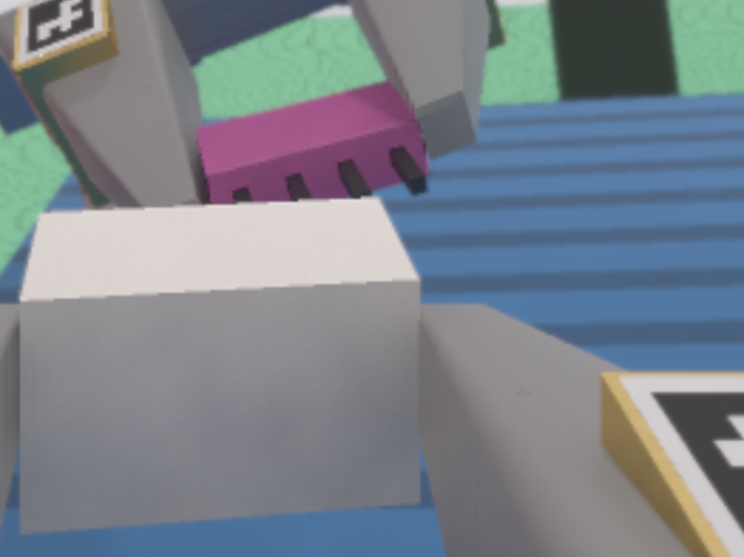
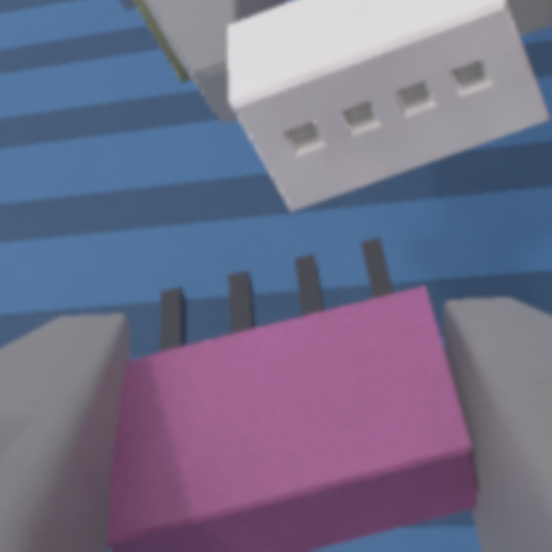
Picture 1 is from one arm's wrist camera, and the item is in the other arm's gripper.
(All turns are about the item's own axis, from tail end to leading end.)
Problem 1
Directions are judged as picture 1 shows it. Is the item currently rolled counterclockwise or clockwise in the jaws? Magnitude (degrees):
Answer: clockwise, 10 degrees
